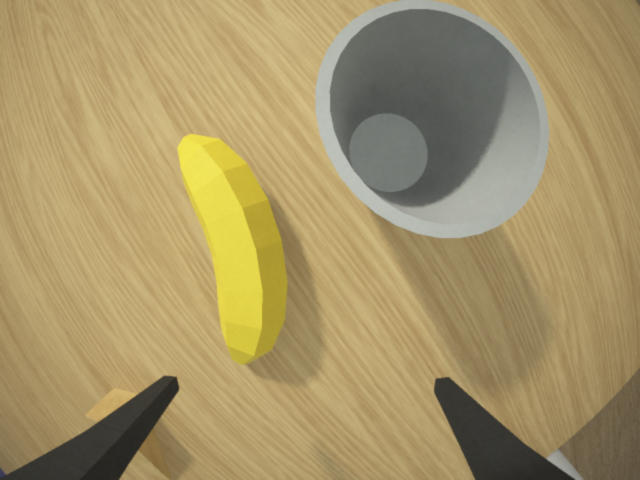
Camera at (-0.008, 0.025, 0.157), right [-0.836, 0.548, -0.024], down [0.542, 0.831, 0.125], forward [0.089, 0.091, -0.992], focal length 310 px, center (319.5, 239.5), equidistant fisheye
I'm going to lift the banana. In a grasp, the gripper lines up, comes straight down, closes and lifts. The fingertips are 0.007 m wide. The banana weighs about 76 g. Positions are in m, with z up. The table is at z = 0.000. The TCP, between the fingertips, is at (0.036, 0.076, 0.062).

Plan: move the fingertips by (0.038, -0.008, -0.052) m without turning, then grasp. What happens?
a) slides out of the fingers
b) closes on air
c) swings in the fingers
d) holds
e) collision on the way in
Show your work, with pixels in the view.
Open fingertips: (165, 349) and (334, 356)
Their height above the table: 0.010 m
Way in: clear.
The fingers overlap it by 0.009 m from their tips.
They meet a corner or a slope.
That's too steep for friction to hold.
Answer: a
